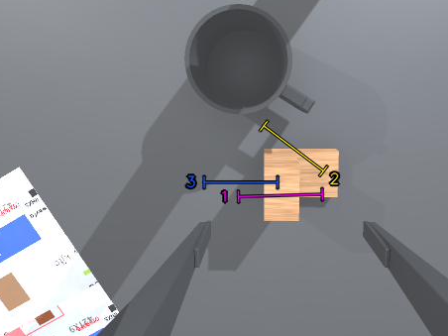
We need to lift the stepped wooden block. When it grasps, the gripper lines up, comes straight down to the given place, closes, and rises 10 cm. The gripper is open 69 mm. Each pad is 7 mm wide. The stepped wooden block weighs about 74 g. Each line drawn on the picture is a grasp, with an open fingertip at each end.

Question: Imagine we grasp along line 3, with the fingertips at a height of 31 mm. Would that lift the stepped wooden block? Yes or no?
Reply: No
